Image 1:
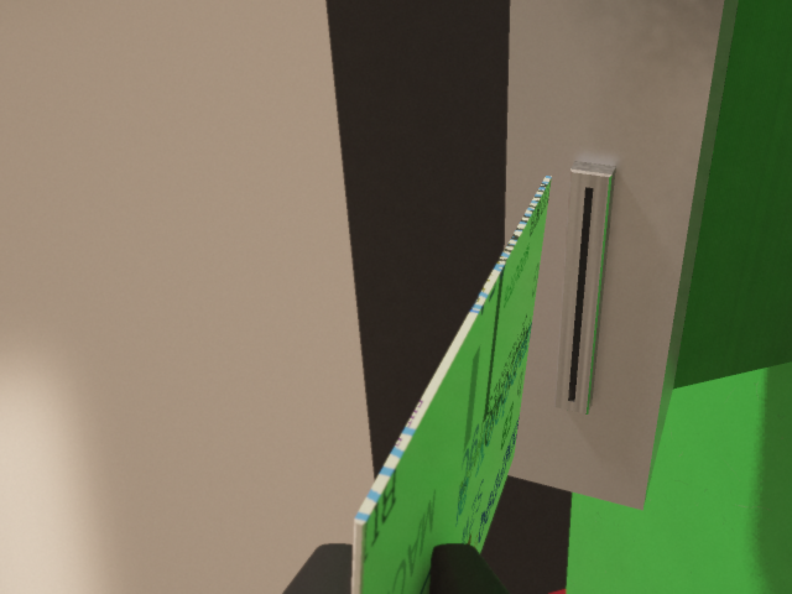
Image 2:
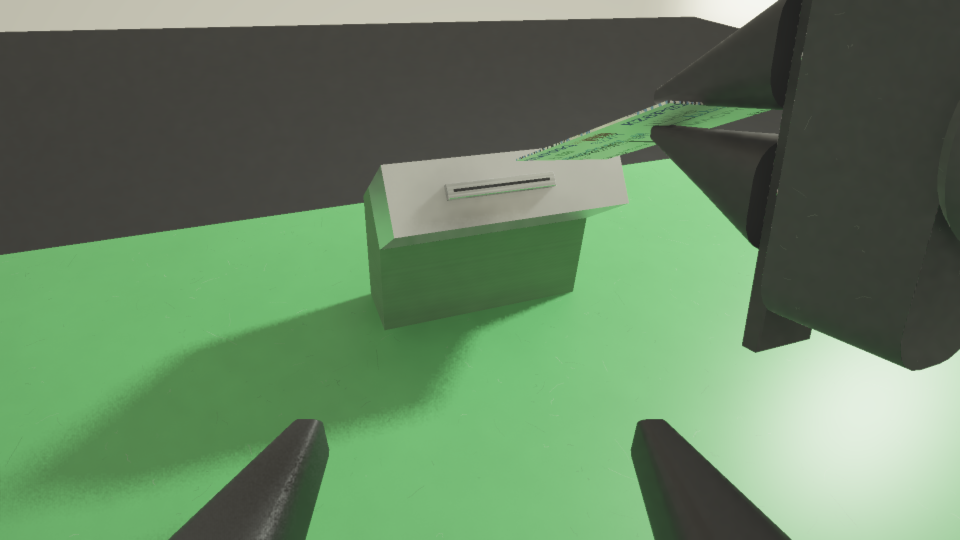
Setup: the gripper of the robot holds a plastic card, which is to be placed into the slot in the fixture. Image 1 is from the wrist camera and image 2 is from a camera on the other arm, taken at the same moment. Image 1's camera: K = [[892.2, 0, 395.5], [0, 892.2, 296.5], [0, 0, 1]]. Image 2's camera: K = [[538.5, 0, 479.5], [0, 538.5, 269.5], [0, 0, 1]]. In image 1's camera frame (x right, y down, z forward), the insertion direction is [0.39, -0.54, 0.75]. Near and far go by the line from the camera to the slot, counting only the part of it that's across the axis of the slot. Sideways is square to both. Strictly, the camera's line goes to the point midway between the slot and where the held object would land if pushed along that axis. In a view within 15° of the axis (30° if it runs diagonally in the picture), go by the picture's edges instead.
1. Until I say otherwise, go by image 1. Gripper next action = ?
Swing the plastic card's tail end 10° to the far side, pivoting on its tip. Roll it 3° counterclockwise, as seen from its tail end. Move the plastic card 6.8 mm right and 16.5 mm to the far side. Then guide it straight in.
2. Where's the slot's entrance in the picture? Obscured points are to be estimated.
(579, 303)
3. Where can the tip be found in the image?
(529, 326)
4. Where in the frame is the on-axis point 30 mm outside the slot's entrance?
(541, 392)
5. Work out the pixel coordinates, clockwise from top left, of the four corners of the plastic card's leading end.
(545, 183), (550, 184), (515, 449), (510, 448)
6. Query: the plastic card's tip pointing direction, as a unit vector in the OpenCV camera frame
[0.31, -0.42, 0.85]
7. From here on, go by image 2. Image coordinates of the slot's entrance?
(503, 184)
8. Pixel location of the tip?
(563, 159)
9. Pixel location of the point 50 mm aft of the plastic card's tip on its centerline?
(643, 132)
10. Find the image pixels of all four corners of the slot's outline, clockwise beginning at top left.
(454, 188), (548, 177), (549, 180), (455, 192)
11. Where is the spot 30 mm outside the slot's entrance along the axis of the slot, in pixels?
(526, 169)
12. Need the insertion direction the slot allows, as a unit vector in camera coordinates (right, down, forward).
[-0.32, 0.08, 0.94]
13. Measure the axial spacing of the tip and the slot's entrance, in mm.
34.1 mm
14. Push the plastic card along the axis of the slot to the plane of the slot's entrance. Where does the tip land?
(533, 177)
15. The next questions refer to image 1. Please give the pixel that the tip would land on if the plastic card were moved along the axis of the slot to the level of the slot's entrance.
(576, 228)
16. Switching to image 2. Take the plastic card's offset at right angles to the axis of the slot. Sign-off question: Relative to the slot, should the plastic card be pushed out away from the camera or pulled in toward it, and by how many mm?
In toward the camera, 17.2 mm
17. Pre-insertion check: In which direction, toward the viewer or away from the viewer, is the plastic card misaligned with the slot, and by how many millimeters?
Away from the viewer, 17.2 mm
